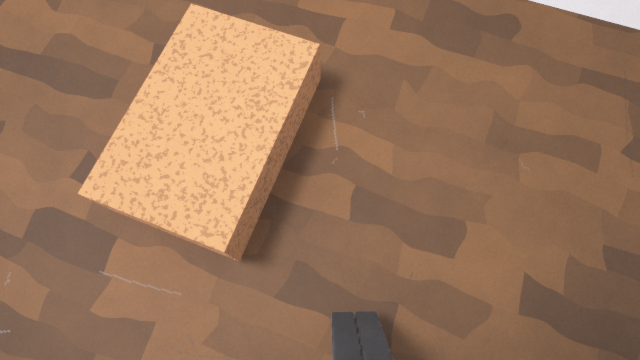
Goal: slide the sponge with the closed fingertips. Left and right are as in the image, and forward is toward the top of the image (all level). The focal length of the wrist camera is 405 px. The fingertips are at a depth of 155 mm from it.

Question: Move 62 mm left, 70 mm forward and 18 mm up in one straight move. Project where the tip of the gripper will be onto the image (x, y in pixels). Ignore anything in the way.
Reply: (195, 152)

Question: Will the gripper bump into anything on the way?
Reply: Yes.
